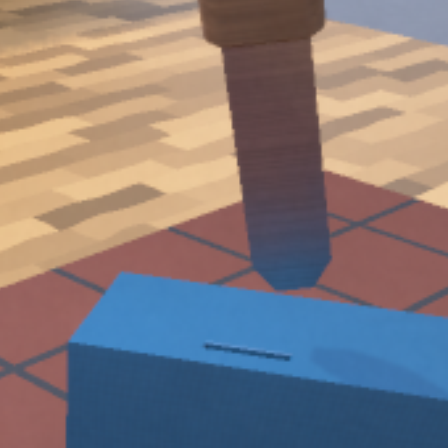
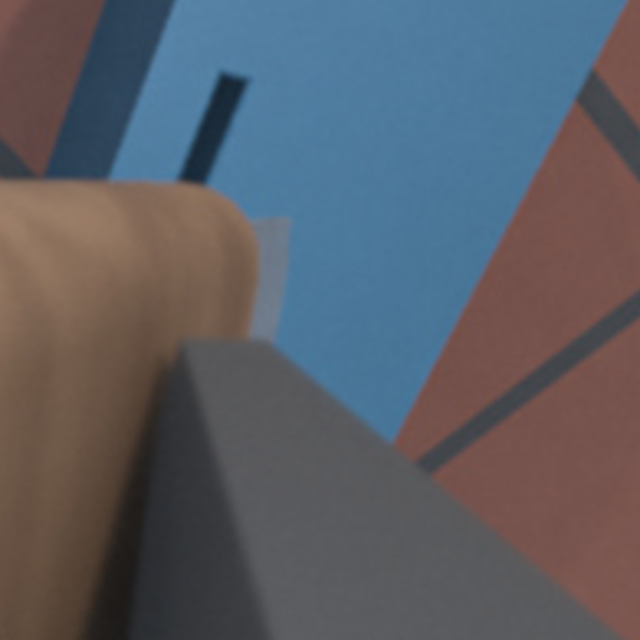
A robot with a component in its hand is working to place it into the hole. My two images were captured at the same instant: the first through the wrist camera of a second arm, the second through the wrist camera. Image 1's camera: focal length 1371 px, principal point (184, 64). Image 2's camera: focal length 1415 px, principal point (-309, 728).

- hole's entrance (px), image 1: (247, 350)
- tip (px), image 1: (294, 288)
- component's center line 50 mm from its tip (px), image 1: (272, 101)
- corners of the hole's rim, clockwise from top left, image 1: (207, 341), (291, 354), (288, 360), (204, 347)
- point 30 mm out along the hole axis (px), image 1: (254, 215)
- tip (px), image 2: (277, 307)
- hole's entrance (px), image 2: (195, 175)
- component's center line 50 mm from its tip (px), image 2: (179, 365)
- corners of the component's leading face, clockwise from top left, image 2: (281, 263), (288, 264), (273, 351), (266, 350)
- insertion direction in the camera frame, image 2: [0.12, -0.52, 0.85]
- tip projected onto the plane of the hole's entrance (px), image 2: (251, 278)
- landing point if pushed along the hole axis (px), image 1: (291, 337)

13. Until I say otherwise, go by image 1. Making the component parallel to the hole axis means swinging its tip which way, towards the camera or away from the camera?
towards

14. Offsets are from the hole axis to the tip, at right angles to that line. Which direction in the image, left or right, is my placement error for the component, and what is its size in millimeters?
Right, 9.1 mm

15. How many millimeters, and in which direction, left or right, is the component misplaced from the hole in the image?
9.1 mm, right

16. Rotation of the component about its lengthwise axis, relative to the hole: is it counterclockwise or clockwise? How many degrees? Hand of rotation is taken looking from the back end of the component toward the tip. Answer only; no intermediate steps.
counterclockwise, 15 deg

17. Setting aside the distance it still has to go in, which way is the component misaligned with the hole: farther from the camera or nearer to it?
Farther

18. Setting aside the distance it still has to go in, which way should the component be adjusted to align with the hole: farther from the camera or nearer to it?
Nearer

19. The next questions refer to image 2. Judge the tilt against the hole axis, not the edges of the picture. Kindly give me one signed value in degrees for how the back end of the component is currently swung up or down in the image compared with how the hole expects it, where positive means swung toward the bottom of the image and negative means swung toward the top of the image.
-9°

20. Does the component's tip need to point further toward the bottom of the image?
No
